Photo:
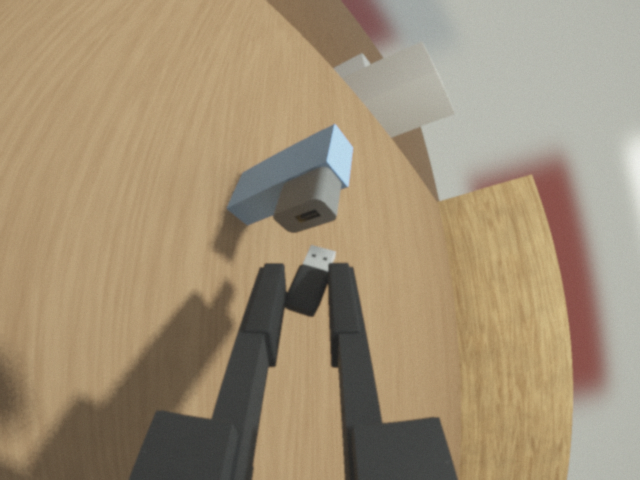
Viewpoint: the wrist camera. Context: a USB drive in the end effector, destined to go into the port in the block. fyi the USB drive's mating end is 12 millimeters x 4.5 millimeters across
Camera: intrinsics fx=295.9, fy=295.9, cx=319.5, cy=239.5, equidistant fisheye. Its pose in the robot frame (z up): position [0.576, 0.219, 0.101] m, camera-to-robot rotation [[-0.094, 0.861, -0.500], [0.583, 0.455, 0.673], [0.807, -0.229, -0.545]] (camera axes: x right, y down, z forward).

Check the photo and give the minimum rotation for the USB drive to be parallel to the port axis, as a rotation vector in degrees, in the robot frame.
[0, -5, 10]
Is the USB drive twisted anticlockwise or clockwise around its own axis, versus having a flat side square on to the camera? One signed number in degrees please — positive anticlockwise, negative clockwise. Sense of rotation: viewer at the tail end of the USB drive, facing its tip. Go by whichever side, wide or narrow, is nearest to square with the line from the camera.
11.7
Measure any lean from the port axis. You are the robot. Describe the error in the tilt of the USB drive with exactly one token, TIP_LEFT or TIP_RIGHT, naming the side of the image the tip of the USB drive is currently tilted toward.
TIP_RIGHT
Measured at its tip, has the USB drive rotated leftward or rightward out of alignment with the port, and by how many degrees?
Rightward, 10.4°
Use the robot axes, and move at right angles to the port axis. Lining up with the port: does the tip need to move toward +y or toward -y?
-y
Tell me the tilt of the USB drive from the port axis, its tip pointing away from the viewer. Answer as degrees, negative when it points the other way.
3.5
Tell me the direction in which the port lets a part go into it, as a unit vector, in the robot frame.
[-1.00, 0.09, 0.00]
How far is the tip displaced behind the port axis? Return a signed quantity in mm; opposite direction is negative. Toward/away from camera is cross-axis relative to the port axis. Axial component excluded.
6.9
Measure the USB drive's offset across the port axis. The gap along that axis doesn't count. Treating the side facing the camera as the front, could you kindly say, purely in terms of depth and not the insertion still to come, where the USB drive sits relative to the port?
Behind it
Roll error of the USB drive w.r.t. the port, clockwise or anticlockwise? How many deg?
Clockwise, 35.3°
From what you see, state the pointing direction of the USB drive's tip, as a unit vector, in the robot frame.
[-0.96, 0.26, 0.09]
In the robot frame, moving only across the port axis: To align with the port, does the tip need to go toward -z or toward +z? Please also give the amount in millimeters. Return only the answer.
-z, 2.9 mm
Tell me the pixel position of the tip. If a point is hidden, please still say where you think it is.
(323, 250)
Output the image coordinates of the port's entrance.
(307, 216)
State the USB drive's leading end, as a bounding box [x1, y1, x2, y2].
[311, 244, 335, 256]
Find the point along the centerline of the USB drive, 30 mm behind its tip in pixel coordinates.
(300, 305)
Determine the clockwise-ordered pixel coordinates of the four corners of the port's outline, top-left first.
(293, 216), (315, 209), (321, 215), (300, 223)
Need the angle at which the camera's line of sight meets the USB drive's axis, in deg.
54.6°
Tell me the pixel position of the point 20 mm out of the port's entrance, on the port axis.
(299, 252)
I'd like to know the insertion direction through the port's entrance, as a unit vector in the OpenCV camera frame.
[0.15, -0.82, 0.56]
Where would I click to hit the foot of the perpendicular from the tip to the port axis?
(302, 238)
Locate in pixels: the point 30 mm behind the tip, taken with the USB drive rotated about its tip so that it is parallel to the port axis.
(312, 310)
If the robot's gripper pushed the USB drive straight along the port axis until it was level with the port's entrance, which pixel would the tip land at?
(326, 228)
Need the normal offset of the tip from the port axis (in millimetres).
12.4 mm
